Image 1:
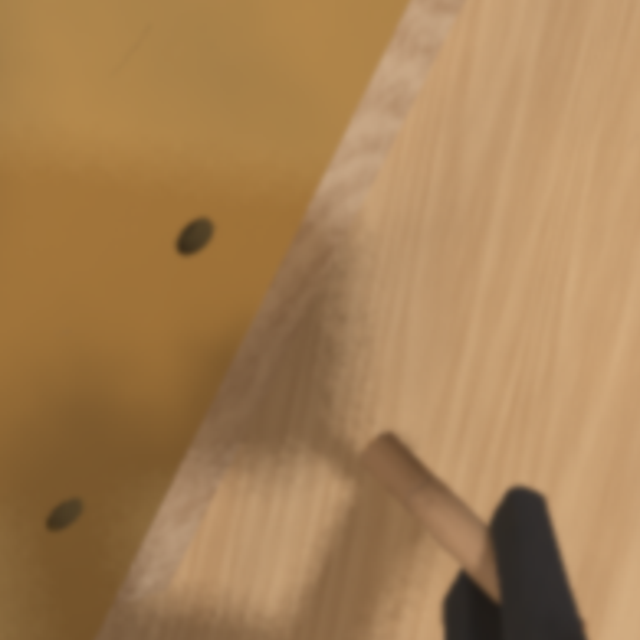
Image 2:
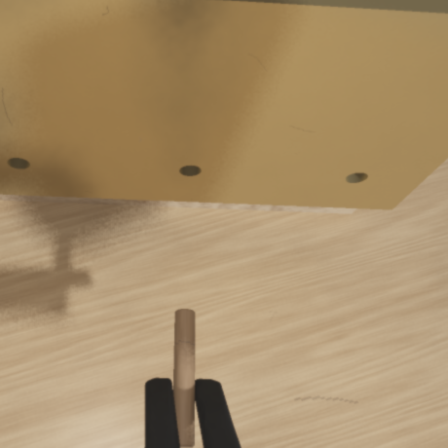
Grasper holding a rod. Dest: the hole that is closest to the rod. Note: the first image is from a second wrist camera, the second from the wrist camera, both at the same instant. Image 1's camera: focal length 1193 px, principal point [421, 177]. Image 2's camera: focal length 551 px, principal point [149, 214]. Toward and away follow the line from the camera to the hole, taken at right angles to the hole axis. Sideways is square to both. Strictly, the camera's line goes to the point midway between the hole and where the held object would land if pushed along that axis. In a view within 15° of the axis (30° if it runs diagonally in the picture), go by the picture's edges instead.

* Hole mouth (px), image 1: [195, 236]
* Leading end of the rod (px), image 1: [375, 446]
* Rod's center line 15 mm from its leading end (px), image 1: [461, 532]
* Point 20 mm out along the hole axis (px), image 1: [283, 317]
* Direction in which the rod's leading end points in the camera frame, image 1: [-0.67, -0.53, 0.52]
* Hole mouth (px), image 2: [190, 170]
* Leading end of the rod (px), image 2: [185, 311]
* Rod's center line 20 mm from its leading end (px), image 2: [183, 392]
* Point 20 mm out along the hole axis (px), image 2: [191, 233]
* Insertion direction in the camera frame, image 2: [0.01, -0.91, 0.42]
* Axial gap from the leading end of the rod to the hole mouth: 43.2 mm
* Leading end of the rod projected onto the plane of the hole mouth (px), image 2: [182, 165]
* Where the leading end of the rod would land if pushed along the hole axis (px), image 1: [170, 252]
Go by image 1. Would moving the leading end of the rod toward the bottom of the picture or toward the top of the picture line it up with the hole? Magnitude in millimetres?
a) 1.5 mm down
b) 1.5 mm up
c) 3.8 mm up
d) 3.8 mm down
c
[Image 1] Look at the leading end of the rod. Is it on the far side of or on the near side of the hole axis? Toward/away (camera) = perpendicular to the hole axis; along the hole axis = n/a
Near side
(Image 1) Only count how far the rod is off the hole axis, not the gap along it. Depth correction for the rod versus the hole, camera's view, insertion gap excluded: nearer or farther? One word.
farther
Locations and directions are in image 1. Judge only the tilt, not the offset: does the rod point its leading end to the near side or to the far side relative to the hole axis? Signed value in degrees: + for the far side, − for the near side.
-1
